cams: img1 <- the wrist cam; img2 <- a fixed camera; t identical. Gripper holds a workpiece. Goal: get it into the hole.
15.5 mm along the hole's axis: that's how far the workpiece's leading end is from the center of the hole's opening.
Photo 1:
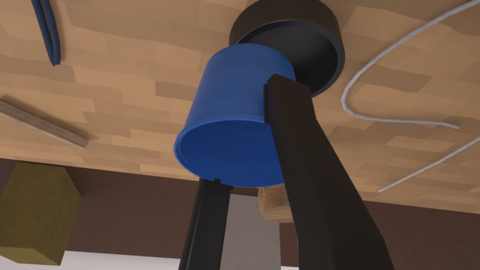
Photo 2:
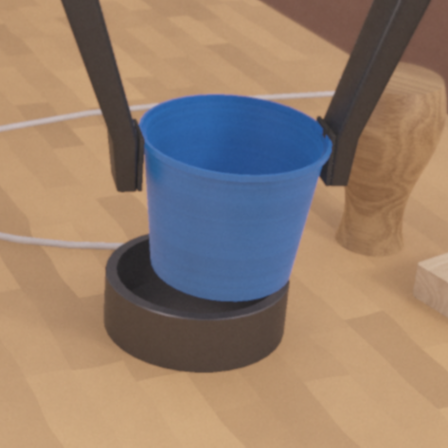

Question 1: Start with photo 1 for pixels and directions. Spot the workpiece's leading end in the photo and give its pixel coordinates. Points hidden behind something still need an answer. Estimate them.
(249,79)

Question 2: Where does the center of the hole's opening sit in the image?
(285,68)

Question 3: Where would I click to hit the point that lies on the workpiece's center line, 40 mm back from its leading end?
(244,141)

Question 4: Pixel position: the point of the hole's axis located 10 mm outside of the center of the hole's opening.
(285,81)

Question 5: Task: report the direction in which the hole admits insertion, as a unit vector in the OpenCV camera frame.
[0.03, -0.84, 0.53]

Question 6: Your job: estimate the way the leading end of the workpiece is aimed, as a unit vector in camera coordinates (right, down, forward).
[0.07, -0.84, 0.54]

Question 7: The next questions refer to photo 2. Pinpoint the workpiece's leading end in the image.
(221,262)

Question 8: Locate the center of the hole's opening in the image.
(197,270)

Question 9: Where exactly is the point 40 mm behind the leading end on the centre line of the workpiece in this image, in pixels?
(232,158)

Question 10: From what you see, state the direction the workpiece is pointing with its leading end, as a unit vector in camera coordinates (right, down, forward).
[-0.08, 0.87, 0.48]

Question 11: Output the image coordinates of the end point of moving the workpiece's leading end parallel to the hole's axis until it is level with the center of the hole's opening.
(217,301)

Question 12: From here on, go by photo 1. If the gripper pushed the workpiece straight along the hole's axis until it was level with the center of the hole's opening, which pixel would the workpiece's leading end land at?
(249,58)

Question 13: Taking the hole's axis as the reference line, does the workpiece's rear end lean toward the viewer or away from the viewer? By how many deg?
Toward, 0.8 degrees

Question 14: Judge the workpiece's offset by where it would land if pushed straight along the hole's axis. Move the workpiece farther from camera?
Yes

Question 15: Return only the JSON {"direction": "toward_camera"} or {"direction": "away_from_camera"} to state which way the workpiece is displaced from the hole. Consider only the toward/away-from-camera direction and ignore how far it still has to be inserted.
{"direction": "toward_camera"}

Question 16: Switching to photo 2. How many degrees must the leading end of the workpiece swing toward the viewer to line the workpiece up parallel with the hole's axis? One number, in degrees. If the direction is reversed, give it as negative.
2.2

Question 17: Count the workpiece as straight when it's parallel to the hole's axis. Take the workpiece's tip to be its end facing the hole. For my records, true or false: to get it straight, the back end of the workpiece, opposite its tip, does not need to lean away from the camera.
False
